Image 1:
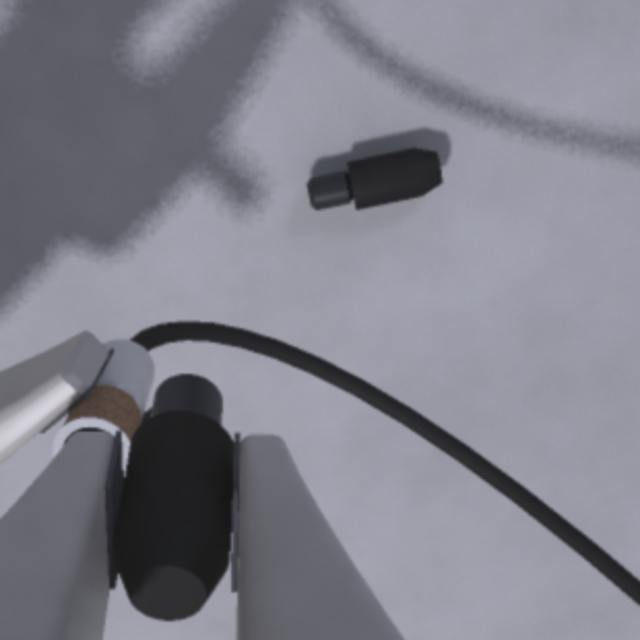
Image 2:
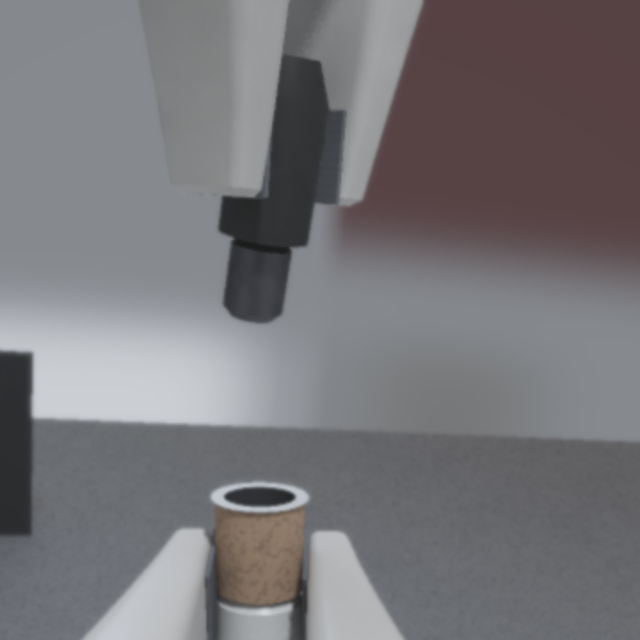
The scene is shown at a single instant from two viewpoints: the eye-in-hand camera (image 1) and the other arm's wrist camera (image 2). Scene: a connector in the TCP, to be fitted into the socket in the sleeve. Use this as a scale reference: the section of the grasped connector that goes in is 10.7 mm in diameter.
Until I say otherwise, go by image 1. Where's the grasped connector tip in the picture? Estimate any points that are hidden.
(189, 395)
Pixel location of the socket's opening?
(92, 453)
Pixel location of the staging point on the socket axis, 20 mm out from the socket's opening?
(72, 511)
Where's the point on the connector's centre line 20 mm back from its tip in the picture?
(179, 479)
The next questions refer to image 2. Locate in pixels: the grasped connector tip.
(251, 317)
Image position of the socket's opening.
(259, 496)
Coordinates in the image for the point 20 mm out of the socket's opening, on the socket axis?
(260, 367)
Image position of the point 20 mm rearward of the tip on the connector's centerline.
(268, 200)
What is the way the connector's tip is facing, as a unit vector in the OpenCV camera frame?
[-0.17, 0.89, 0.42]
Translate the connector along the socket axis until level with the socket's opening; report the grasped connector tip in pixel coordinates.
(251, 446)
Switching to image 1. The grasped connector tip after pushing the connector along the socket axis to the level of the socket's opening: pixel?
(202, 335)
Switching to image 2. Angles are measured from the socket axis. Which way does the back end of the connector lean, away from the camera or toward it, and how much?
Toward the camera, 6 degrees.
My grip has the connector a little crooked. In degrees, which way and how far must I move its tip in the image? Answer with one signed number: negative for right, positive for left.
-8°
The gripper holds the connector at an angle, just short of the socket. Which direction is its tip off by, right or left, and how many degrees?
Left, 8 degrees
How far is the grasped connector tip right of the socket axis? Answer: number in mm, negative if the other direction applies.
-1
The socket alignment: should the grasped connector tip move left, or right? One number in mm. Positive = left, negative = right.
-1
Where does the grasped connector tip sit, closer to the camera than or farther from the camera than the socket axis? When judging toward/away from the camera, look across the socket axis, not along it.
Farther
